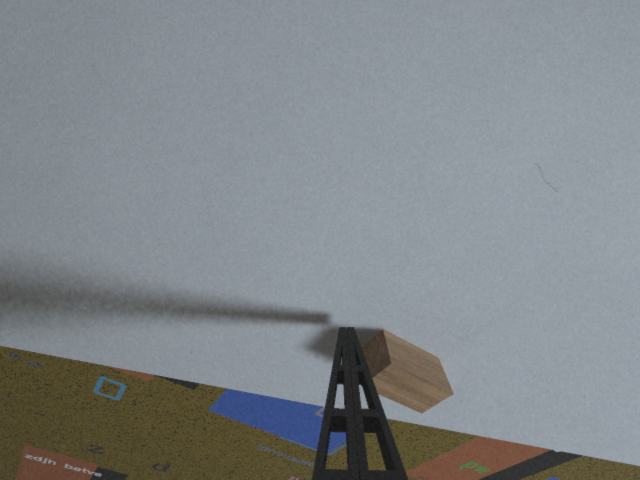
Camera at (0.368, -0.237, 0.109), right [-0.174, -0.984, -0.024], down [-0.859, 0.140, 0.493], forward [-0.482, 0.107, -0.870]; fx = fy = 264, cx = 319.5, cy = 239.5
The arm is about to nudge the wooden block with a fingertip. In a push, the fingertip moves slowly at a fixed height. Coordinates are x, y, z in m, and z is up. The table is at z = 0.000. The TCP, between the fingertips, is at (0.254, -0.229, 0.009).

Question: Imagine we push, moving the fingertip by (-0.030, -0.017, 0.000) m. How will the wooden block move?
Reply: It slides, and turns counterclockwise by about 15° (seen from above).

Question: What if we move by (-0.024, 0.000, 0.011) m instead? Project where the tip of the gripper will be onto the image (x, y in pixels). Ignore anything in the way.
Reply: (353, 378)

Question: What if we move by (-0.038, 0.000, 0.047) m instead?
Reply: (363, 472)

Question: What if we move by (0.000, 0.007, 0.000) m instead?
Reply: (333, 333)

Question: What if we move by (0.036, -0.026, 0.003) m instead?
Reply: (393, 277)
